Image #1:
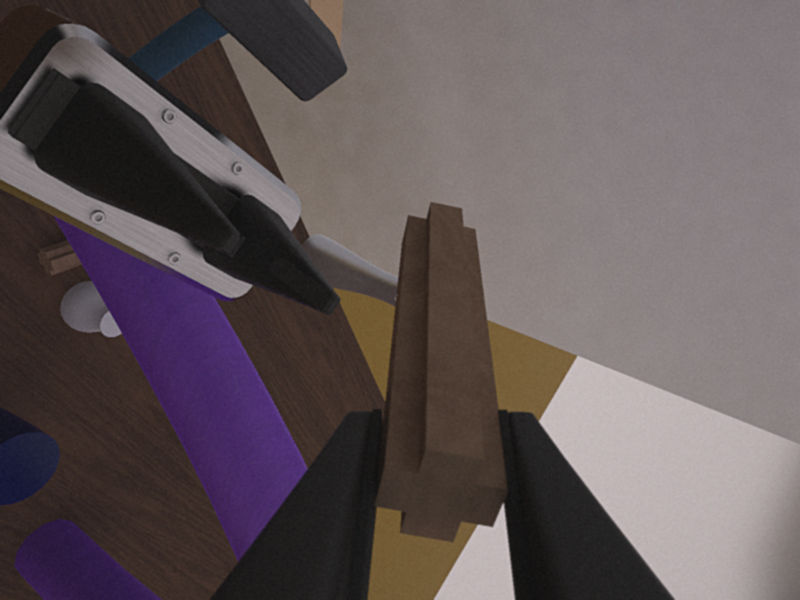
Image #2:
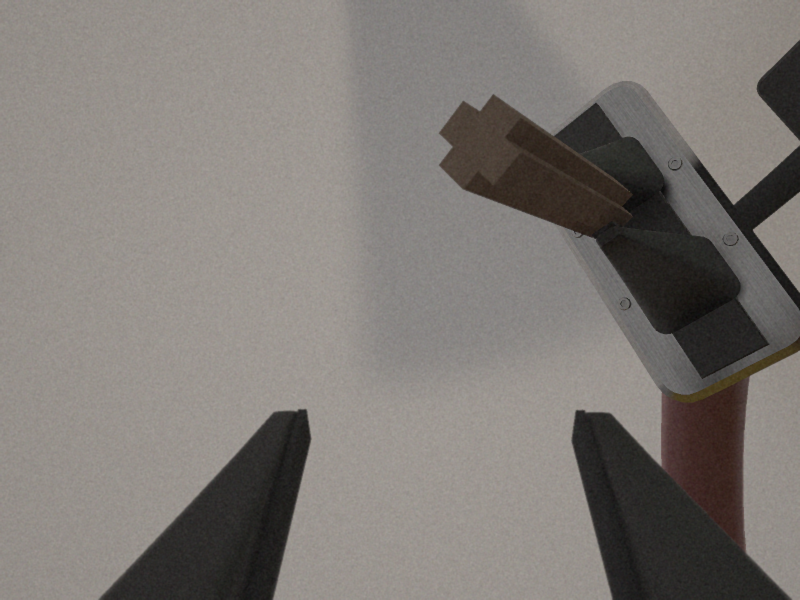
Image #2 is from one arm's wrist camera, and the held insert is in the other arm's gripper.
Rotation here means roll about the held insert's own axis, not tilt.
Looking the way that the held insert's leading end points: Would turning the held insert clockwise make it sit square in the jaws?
no
